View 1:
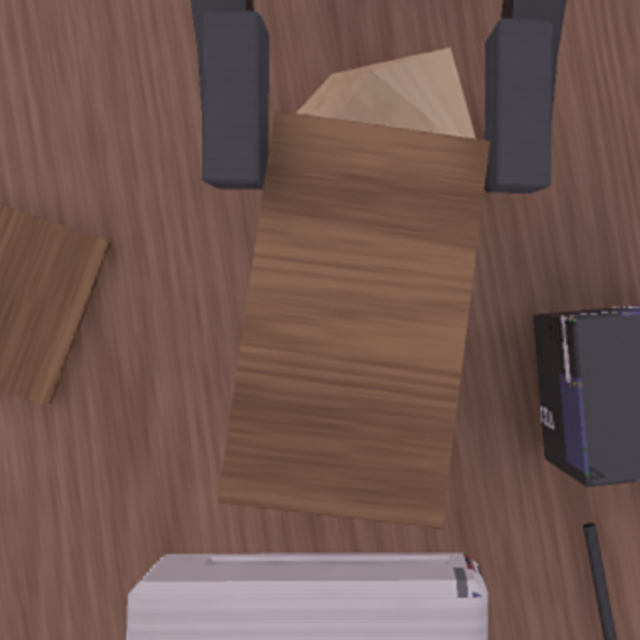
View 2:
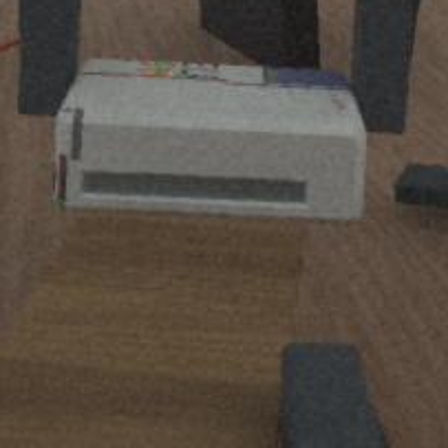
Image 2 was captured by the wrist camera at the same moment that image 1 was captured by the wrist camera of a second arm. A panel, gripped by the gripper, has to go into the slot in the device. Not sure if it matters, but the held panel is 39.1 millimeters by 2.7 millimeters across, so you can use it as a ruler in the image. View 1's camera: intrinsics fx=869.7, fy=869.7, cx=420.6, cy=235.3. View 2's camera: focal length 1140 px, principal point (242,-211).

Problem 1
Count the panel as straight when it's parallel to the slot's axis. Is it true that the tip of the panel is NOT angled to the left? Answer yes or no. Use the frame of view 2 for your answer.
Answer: yes

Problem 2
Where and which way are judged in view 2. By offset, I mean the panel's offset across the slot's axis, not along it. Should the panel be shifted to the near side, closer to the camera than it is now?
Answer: Yes

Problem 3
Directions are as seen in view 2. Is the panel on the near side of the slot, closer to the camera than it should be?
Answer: No

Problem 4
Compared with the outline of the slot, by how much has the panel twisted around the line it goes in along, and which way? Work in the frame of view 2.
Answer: Anticlockwise, 2°.
